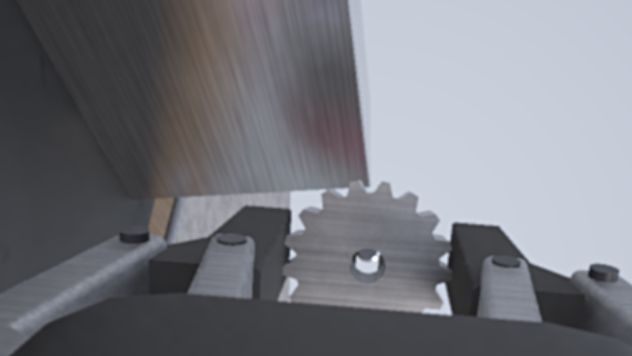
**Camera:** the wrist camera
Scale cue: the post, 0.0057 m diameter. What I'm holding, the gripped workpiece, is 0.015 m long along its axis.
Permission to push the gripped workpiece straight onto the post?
Yes. It's lined up and straight, so slide it straight on.
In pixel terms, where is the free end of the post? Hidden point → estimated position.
(367, 250)
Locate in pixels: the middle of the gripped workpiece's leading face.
(368, 256)
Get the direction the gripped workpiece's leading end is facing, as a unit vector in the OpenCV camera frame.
[0.01, -0.14, 0.99]
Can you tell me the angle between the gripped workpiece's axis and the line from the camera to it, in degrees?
7°
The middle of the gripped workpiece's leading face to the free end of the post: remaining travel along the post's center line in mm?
Hard to tell from nearly end-on: about 7 to 24 mm. A side view would settle it.
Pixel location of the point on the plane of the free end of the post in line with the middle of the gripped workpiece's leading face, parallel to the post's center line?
(368, 251)
